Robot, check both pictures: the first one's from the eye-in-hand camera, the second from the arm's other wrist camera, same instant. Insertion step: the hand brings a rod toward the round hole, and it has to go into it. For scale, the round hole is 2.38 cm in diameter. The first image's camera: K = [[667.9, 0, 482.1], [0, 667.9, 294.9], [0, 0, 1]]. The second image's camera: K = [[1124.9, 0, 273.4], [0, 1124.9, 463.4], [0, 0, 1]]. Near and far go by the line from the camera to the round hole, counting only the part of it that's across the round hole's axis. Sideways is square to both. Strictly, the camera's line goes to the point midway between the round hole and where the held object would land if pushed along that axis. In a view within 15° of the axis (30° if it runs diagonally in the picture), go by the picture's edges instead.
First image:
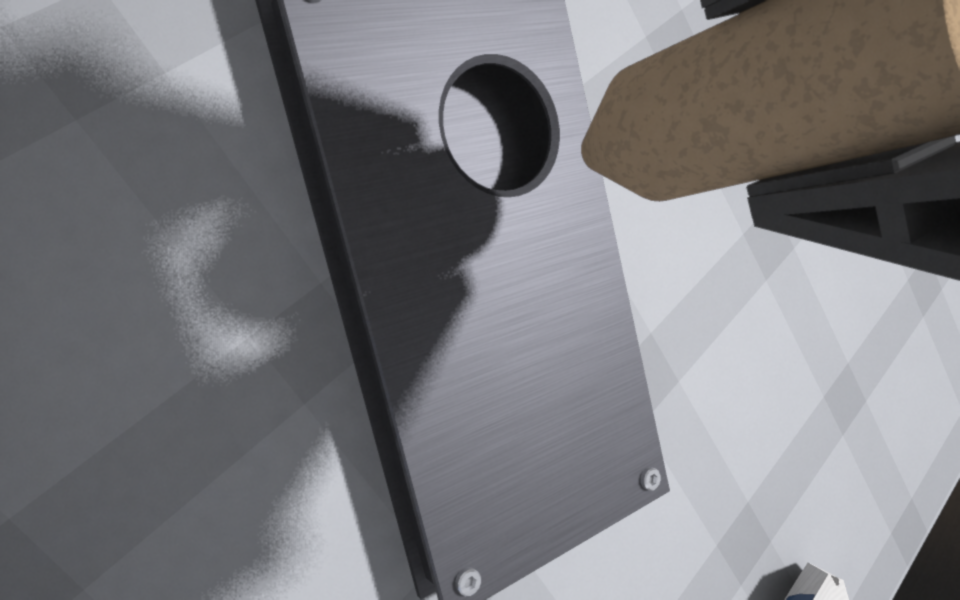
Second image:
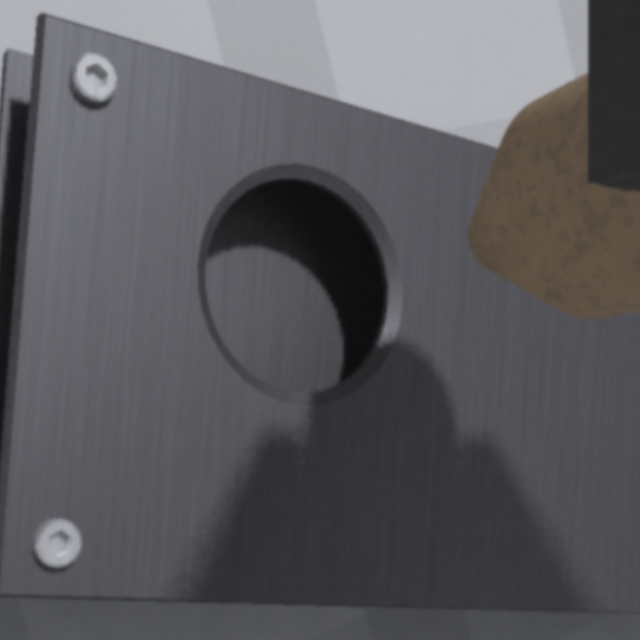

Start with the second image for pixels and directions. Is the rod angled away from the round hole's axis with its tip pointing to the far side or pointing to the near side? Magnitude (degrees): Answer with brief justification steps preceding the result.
Tip at (493, 239)
10 mm back along its center line: (564, 213)
If it were straight, that would be at (566, 220)
The difference has a component of 0.5 px to the near side
At about 7.89 px/mm, that's 0.5 / 7.89 = 0.1 mm
Its tail end leans asin(0.1 / 10) = 1° that way, so its tip points to the far side
So: 1° to the far side
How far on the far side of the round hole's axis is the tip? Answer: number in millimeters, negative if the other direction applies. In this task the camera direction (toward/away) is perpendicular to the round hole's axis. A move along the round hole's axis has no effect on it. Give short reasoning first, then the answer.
The second image: tip at (493, 239), round hole at (305, 284)
The first image: tip at (595, 152), round hole at (502, 126)
Let g be the gap along the axis, d the offset away from the second image's camera, and s the offset downward in the second image
s ≈ 0.7 mm
In the second image it looks 19.2 mm out along the axis: 0.55 g + 0.84 d = 19.2
In the first image it looks 9.8 mm across the axis (down is positive): 0.98 d + 0.2 s = 9.8
Solving: g = 19.9 mm, d = 9.9 mm
So: 9.9
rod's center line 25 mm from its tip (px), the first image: (724, 108)
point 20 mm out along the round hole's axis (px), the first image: (568, 97)
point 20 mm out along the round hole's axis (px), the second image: (416, 253)
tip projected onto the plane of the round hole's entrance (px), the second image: (376, 271)
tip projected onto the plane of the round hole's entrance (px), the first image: (527, 172)
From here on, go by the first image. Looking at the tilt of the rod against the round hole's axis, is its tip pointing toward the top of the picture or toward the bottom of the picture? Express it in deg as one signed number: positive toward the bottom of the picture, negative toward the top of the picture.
1
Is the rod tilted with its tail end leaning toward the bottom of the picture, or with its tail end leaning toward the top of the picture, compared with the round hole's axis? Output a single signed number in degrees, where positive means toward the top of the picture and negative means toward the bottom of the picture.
1
